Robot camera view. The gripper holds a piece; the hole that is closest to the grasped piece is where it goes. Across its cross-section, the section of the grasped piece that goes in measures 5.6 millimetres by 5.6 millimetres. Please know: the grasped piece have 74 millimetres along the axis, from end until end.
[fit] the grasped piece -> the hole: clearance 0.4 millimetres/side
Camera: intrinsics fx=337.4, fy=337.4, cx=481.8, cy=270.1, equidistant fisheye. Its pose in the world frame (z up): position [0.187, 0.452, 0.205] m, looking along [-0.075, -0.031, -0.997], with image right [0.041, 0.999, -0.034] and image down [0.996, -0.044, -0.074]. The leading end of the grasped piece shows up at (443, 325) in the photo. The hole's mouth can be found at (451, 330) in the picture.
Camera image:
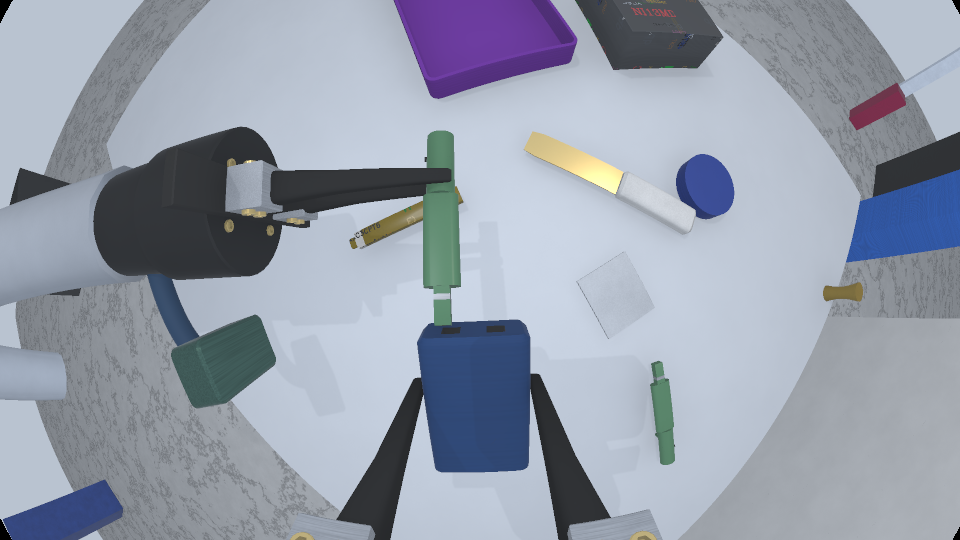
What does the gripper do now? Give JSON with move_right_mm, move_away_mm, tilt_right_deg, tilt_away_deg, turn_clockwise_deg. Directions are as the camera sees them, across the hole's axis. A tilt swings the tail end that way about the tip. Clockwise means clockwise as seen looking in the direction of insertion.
{"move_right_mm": 2.4, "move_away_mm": -0.4, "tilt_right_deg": -3, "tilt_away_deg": -21, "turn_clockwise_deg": 3}
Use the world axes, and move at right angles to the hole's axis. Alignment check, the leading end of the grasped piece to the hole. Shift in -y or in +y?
+y
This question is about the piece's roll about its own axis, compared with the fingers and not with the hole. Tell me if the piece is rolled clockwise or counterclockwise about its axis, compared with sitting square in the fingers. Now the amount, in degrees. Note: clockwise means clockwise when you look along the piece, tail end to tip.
Can't tell exactly from this view: somewhere between 12° clockwise and 17° counterclockwise. A closer look or another angle would help.
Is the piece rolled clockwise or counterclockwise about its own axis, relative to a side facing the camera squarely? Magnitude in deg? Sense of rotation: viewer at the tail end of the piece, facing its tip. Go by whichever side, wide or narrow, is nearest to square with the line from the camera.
Hard to tell from this view: somewhere between 12° clockwise and 17° counterclockwise. A closer look or another angle would help.
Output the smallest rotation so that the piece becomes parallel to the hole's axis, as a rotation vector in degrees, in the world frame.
[0, 21, -1]
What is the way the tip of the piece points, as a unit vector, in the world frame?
[0.99, 0.01, 0.12]
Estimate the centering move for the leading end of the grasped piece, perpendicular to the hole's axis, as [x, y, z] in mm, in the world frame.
[0.0, 2.5, 0.0]
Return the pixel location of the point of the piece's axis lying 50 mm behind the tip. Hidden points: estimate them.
(440, 189)
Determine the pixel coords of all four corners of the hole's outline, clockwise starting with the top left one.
(442, 327), (460, 327), (459, 333), (440, 334)
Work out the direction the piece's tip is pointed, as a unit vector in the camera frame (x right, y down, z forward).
[0.05, 0.98, -0.20]
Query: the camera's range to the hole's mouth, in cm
11.6 cm
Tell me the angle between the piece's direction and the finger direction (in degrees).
91°
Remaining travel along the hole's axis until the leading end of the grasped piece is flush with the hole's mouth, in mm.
1.9 mm
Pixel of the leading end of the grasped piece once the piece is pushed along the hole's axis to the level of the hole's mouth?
(443, 330)
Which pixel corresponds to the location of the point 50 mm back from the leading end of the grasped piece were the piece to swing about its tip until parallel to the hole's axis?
(433, 175)
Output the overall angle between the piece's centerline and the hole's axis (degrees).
21°
